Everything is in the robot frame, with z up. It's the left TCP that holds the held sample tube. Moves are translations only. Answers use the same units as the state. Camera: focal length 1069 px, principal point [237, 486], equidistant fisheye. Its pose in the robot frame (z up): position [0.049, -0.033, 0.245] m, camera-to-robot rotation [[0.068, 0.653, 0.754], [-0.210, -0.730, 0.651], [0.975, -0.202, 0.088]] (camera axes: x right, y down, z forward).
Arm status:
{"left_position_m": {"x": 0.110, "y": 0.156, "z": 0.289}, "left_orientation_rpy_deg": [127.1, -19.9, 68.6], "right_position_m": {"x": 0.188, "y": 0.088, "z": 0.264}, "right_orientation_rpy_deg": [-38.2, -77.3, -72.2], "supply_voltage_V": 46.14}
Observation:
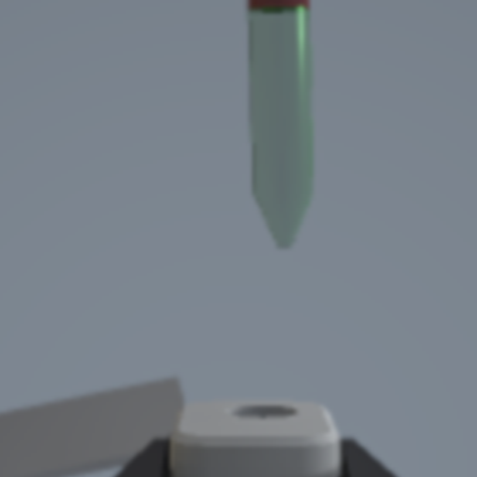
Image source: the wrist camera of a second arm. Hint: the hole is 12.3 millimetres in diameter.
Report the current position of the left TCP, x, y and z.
{"x": 0.110, "y": 0.156, "z": 0.289}
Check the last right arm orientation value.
[-38.2, -77.3, -72.2]
